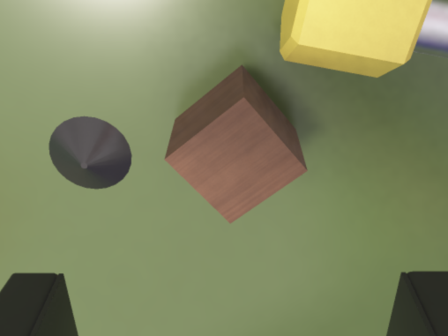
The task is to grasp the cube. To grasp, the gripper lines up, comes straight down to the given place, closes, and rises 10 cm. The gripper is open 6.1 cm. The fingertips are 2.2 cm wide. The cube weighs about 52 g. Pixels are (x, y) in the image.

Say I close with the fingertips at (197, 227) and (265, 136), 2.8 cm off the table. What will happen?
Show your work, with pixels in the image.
Way in: a finger hits the cube at (247, 140).
Answer: A finger hits the cube on the way in.
